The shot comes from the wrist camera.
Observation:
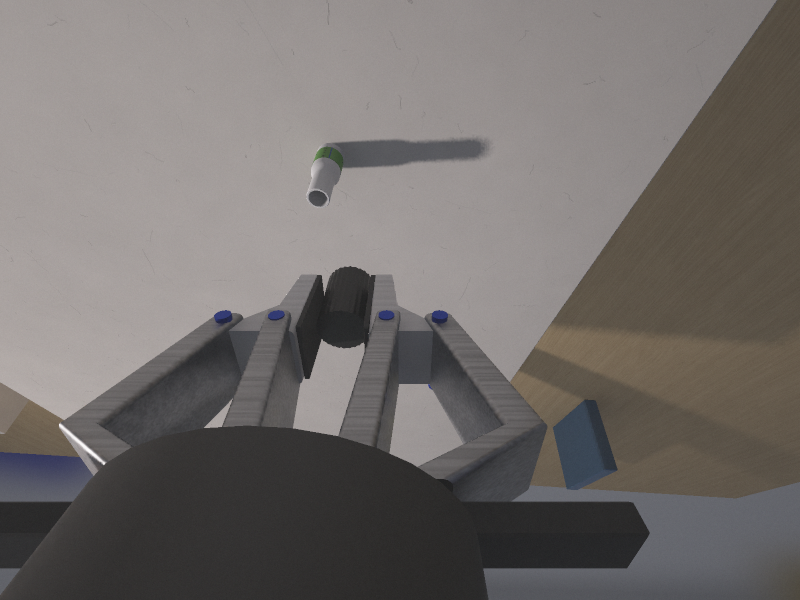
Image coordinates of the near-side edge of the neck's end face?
(319, 189)
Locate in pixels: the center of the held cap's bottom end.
(351, 285)
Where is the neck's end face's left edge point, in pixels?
(306, 195)
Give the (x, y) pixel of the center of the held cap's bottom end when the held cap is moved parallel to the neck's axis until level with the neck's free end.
(364, 202)
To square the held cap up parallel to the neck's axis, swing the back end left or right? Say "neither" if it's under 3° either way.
neither
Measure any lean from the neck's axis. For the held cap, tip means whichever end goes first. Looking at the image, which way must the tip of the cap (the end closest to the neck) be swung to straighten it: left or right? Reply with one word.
left
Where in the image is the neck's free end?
(317, 198)
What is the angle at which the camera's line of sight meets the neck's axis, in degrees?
37.8°
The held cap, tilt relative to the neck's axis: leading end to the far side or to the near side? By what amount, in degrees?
far side, 10.7°
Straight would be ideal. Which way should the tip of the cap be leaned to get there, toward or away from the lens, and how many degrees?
Toward the lens, 10.7°
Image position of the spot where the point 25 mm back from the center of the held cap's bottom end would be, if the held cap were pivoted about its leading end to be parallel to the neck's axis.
(342, 338)
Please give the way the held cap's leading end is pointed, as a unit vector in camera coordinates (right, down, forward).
[0.01, -0.64, 0.77]
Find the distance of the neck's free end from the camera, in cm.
18.6 cm
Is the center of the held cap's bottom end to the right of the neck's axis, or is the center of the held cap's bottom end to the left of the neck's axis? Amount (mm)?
right, 21.9 mm
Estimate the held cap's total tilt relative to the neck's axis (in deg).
10.9°
